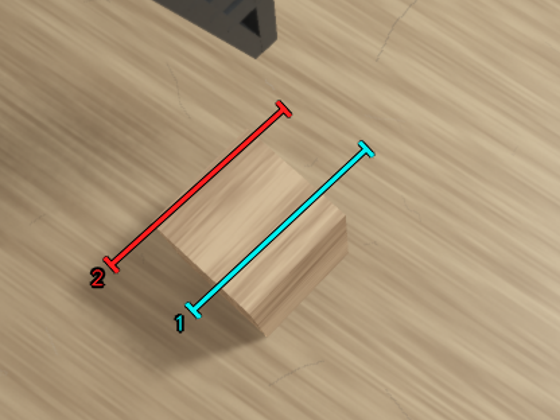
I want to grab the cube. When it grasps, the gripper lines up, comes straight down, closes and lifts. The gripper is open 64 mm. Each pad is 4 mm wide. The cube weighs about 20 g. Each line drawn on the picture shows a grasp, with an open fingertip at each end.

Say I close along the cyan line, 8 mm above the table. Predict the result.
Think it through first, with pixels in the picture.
Open fingertips: [193, 310] and [366, 149]
Way in: clear.
The fingers overlap it by 24 mm from their tips.
Width at the pads: 32 mm
Once gripped, the pads press on it head-on.
Weight: about 20 g
Center of mass: [257, 239], 0 mm horizontally from the middle of where it's gripped
The pads can hold that.
Answer: It's held firmly, and lifts cleanly.
